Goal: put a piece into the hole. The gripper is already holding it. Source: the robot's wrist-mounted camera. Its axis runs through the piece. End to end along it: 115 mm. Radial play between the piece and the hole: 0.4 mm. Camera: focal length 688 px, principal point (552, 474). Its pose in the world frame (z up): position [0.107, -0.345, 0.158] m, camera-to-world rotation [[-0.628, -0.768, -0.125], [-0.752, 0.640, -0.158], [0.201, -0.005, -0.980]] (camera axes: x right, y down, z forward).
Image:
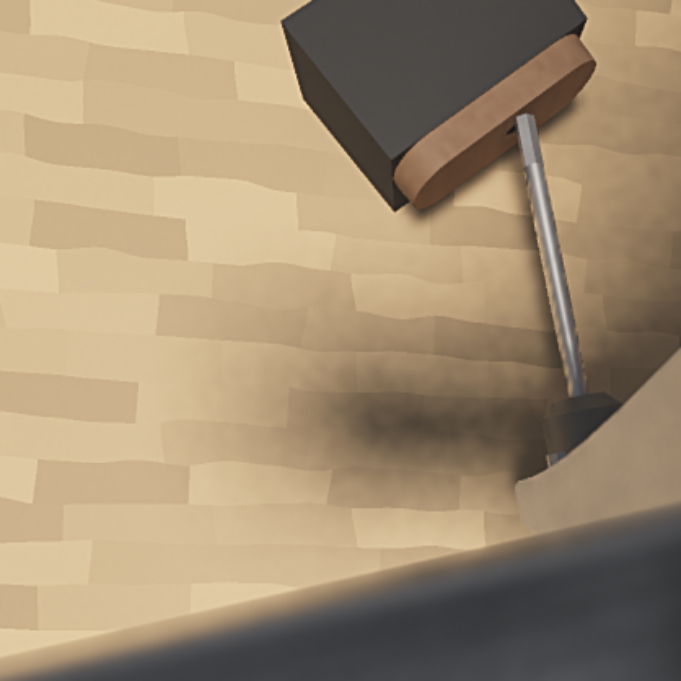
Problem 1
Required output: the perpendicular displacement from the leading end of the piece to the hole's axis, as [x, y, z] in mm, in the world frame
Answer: [0.0, 0.5, -5.3]

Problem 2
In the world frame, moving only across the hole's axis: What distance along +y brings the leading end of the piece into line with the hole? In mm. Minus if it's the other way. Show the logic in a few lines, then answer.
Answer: Move right ≈ -2.6 mm, along [0.00, -0.91, 0.41]
Move to the far side ≈ 4.7 mm, along [0.00, -0.41, -0.91]
y: -2.6 × -0.91 + 4.7 × -0.41 = 0.4 mm
Answer: 0.4

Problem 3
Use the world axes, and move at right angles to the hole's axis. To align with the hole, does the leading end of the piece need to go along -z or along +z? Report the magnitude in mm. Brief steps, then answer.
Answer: Move right ≈ -2.6 mm, along [0.00, -0.91, 0.41]
Move to the far side ≈ 4.7 mm, along [0.00, -0.41, -0.91]
z: -2.6 × 0.41 + 4.7 × -0.91 = -5.3 mm
Answer: -z, 5.3 mm

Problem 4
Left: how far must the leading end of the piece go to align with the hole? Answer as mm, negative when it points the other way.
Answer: 2.6

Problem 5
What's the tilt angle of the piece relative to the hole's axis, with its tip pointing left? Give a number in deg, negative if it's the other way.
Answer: -25

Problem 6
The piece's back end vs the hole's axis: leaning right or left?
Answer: Left

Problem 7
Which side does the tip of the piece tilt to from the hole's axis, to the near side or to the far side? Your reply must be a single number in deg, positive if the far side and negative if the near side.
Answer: 13

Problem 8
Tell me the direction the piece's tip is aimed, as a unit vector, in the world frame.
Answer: [0.88, -0.48, -0.01]

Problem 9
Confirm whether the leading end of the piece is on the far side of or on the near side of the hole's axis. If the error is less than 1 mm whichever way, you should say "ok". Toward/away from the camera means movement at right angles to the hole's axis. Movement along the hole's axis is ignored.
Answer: Near side

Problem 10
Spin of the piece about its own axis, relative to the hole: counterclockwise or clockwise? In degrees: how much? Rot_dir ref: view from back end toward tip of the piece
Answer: Can't tell exactly from this view: somewhere between 10 deg clockwise and 24 deg counterclockwise. I'd look again from closer, or from another side.

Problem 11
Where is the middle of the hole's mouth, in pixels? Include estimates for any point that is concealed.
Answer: (515, 128)

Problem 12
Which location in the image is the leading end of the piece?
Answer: (523, 117)

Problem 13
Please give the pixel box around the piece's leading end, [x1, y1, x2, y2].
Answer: [514, 112, 533, 123]

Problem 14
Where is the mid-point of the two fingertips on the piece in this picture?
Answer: (588, 489)

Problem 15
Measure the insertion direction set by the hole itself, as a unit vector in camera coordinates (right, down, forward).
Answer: [-0.63, -0.77, -0.13]

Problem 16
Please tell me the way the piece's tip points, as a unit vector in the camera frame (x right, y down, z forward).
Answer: [-0.20, -0.98, -0.03]

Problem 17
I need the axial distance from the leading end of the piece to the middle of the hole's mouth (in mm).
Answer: 0.9 mm

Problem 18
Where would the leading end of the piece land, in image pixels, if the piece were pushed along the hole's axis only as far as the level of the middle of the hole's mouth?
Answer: (521, 114)

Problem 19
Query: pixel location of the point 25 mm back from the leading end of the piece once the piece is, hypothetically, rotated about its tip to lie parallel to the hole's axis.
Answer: (602, 220)
